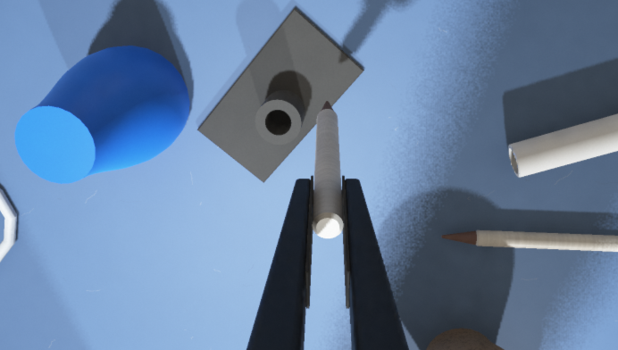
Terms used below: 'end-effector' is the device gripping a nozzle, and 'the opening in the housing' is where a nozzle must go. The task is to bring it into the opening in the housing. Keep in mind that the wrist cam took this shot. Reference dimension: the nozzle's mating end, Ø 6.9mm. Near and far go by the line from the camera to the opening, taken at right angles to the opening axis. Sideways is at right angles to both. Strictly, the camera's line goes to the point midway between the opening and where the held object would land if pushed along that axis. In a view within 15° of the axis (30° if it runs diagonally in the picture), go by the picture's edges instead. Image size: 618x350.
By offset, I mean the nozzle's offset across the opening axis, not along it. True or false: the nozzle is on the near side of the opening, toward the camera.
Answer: True
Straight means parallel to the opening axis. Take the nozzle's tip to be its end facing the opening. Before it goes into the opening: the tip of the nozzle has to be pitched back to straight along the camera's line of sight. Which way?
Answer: Away from the lens
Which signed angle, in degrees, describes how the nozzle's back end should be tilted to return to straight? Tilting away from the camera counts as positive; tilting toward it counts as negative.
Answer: -5.4°
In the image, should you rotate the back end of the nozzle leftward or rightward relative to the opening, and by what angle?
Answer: Leftward, 5.5°
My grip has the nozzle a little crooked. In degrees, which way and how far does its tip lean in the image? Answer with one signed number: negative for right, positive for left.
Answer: 5.5°
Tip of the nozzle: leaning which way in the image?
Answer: Left
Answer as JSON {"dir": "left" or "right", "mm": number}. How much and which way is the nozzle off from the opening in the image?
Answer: {"dir": "right", "mm": 15.6}
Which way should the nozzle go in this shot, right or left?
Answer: It should go left.
